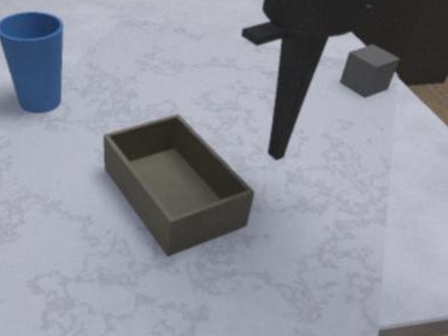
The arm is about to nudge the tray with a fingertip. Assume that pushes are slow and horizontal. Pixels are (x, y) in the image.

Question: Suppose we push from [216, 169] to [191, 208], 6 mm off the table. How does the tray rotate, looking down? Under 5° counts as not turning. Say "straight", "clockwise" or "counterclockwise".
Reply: clockwise
